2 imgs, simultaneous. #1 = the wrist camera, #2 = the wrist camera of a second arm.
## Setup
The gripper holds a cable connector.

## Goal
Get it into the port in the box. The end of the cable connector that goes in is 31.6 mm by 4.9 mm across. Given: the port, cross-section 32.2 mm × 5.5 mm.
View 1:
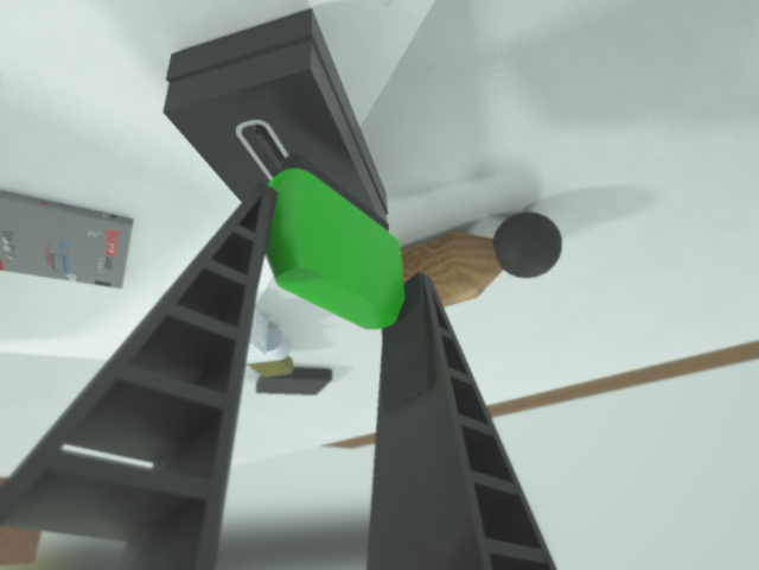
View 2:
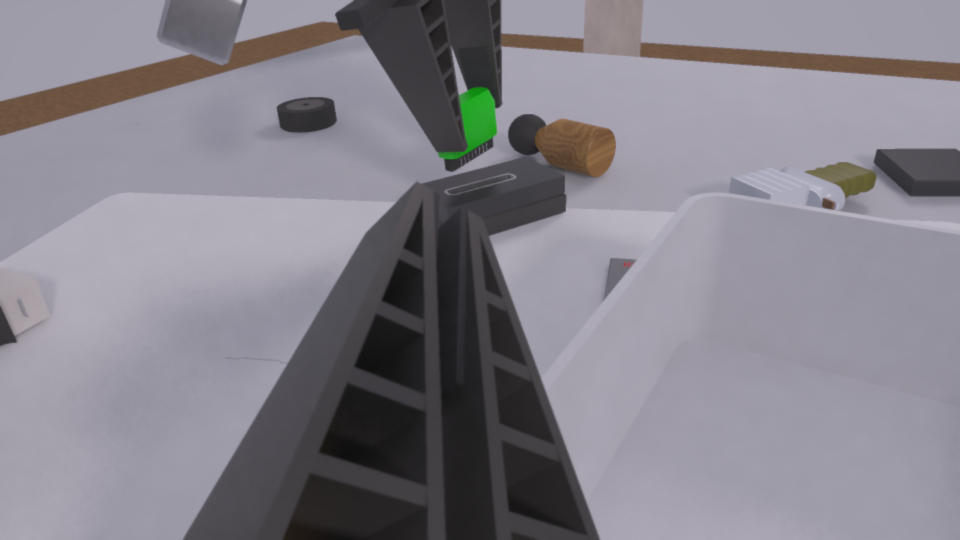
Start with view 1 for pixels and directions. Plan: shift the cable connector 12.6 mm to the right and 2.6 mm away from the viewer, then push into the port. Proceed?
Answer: Not yet. That move goes the wrong way. Tilt the cable connector's tail end 3 degrees away from the viewer, pivoting on its leading end. Roll it 23 degrees clockwise, as seen from its tail end. Move the cable connector 12.6 mm to the left and 2.6 mm away from the viewer. Then push it straight in.
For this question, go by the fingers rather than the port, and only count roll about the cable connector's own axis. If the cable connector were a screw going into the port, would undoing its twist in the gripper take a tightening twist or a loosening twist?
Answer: It would take a loosening twist of 12 degrees.
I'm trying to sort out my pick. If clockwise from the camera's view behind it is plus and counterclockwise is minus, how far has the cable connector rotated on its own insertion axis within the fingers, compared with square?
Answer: 12°
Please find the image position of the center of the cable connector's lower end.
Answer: (339, 196)
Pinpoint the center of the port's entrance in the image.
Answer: (284, 175)
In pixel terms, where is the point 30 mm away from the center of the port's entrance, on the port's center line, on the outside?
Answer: (280, 290)
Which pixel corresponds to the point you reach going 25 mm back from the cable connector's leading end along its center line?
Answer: (340, 292)
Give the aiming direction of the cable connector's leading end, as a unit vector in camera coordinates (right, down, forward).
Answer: [-0.05, -0.85, 0.52]
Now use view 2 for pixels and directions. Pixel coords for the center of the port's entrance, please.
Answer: (481, 184)
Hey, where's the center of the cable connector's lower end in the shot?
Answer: (470, 158)
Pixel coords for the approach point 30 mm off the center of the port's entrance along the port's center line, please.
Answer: (477, 116)
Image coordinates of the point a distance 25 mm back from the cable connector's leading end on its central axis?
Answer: (463, 103)
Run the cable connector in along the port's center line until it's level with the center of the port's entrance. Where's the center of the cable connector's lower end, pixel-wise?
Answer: (471, 174)
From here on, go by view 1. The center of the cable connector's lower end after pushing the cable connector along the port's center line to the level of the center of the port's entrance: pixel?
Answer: (338, 169)
